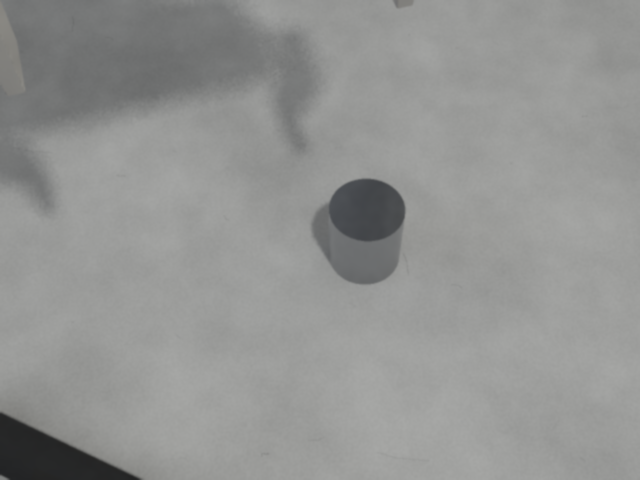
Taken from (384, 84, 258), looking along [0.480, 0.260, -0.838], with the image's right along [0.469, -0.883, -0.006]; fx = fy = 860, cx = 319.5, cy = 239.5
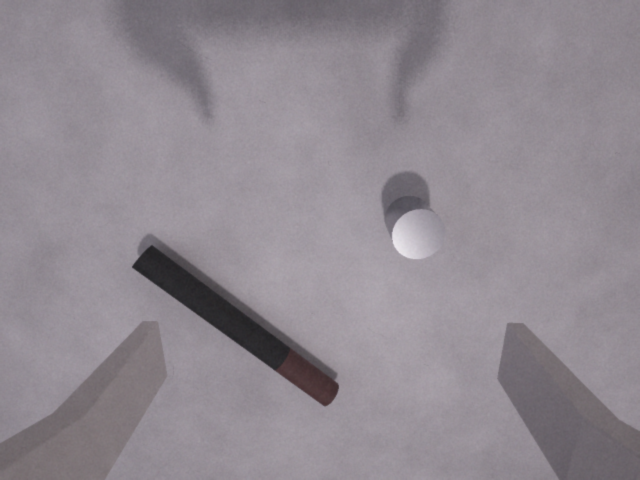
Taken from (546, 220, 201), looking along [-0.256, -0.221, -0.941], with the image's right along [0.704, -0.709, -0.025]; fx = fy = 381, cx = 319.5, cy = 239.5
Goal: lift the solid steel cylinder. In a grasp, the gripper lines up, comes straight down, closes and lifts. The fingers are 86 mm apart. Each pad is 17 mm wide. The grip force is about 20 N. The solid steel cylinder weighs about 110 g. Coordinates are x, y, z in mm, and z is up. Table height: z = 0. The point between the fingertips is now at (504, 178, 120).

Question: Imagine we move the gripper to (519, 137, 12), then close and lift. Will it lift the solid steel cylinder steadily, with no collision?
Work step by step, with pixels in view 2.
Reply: Open fingertips: (322, 258) and (484, 258)
Their height above the table: 12 mm
Way in: clear.
The fingers overlap it by 15 mm from their tips.
They only catch its edge, so the first finger pushes it aside.
Answer: No

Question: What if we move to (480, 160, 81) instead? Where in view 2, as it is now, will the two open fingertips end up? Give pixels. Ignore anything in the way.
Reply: (203, 351) and (432, 353)

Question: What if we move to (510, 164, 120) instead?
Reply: (217, 370) and (554, 373)
